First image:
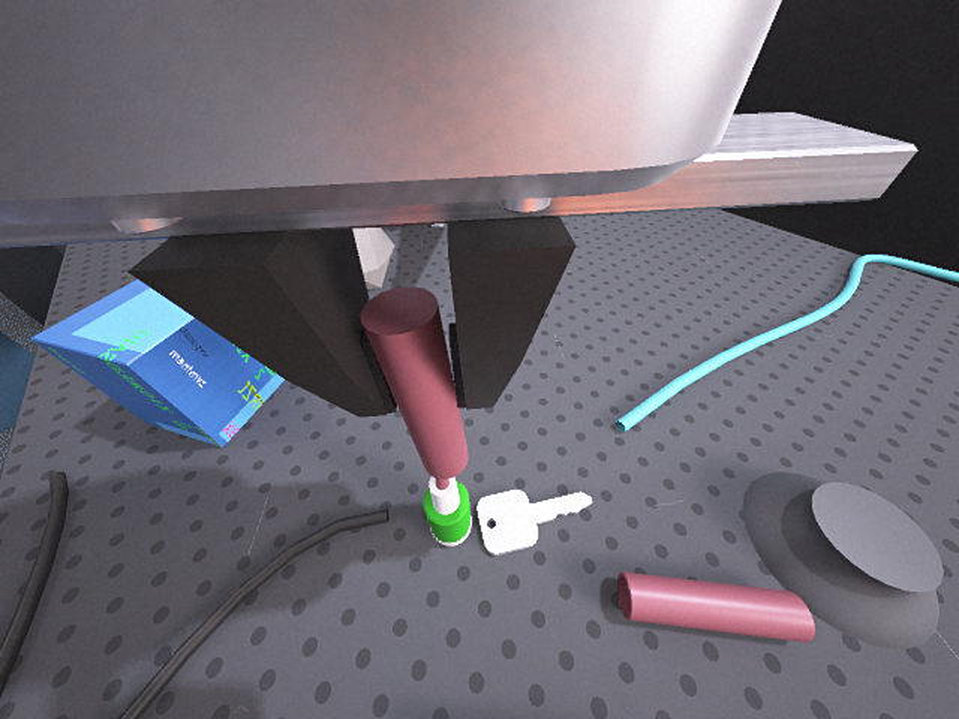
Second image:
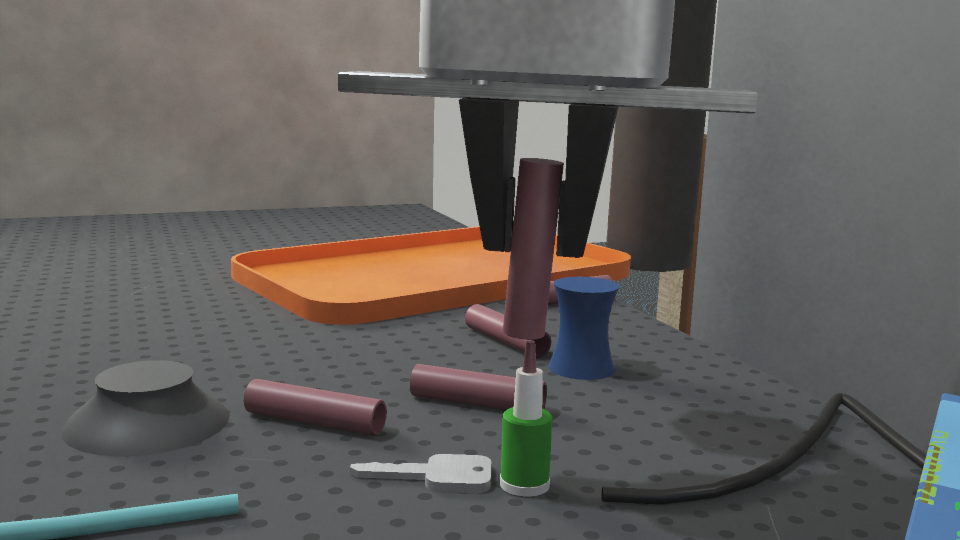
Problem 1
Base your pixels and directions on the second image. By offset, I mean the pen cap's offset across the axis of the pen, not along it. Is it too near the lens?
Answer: Yes
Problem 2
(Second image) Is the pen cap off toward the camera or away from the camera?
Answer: toward the camera
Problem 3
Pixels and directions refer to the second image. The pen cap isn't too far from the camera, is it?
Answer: No, it isn't.
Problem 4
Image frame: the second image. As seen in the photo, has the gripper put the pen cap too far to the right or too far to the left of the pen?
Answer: It has put it too far to the left.
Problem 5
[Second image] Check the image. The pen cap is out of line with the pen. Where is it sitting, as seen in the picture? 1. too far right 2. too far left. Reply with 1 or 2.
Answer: 2
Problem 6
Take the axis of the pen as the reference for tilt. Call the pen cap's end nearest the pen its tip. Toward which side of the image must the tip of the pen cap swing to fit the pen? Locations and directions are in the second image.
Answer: Right
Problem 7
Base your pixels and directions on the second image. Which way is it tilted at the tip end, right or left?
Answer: left
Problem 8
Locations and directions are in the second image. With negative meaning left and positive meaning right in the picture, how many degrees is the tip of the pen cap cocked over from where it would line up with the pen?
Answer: -3.7°
